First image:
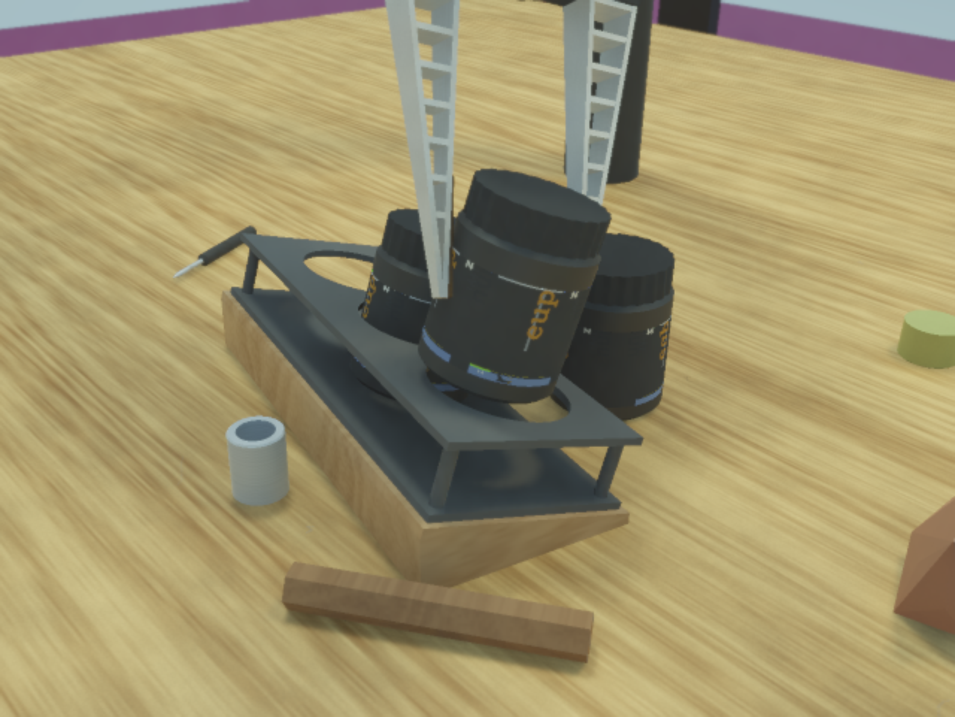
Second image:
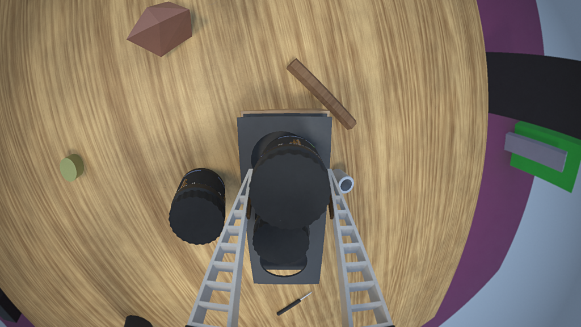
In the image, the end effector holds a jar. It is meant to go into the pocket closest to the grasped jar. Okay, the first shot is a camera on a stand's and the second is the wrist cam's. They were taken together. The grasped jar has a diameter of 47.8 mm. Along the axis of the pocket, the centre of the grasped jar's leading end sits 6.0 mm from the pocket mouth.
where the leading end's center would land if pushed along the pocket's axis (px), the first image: (480, 387)
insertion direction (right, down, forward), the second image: [0.00, -0.32, 0.95]
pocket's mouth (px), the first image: (498, 387)

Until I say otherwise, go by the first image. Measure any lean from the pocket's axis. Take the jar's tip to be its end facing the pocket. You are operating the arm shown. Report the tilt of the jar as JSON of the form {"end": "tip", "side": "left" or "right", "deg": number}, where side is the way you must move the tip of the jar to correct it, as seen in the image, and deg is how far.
{"end": "tip", "side": "right", "deg": 2}

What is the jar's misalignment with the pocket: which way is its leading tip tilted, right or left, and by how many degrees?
Left, 2 degrees

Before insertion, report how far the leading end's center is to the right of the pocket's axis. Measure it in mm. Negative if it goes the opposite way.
-6.1
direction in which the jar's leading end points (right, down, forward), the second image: [0.00, -0.26, 0.97]
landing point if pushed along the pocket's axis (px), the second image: (290, 161)
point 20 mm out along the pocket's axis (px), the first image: (514, 333)

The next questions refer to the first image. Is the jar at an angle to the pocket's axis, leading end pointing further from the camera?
yes

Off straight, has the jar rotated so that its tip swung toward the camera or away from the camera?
Away from the camera
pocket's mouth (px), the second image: (281, 161)
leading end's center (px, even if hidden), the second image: (290, 163)

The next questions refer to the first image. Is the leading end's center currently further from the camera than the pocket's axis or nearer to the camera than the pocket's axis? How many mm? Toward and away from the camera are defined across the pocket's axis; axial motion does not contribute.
nearer, 4.5 mm

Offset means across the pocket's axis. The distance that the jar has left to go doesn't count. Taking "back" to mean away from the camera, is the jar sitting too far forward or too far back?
too far forward
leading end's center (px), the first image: (484, 371)
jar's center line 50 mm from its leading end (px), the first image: (530, 233)
